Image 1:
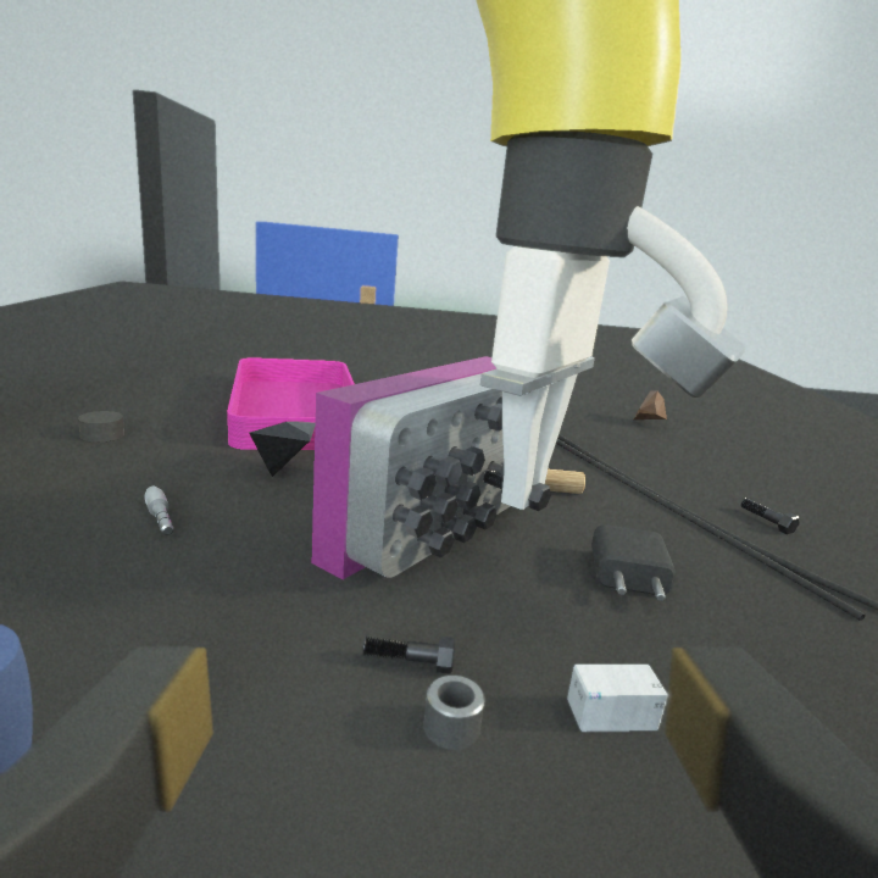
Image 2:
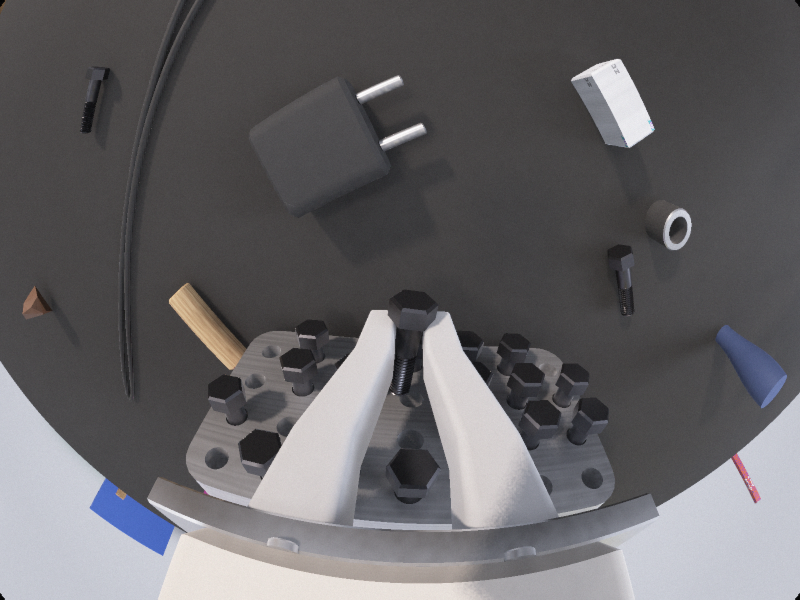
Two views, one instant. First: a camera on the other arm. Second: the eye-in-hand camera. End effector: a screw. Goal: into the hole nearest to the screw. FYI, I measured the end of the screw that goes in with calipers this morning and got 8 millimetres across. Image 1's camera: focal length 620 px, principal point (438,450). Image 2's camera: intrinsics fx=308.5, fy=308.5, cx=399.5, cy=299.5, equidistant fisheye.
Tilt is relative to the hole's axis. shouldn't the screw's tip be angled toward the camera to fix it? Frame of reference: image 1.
yes
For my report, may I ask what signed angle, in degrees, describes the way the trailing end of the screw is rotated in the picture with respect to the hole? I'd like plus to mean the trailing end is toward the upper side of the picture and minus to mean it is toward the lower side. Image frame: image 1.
-2°
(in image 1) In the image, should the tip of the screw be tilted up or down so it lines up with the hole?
down
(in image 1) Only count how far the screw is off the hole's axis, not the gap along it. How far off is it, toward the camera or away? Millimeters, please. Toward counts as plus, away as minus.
-4 mm
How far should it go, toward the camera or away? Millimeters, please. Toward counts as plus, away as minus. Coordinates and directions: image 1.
+4 mm
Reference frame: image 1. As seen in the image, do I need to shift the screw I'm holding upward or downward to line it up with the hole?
downward
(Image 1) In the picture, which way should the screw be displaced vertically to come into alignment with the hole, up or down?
Down
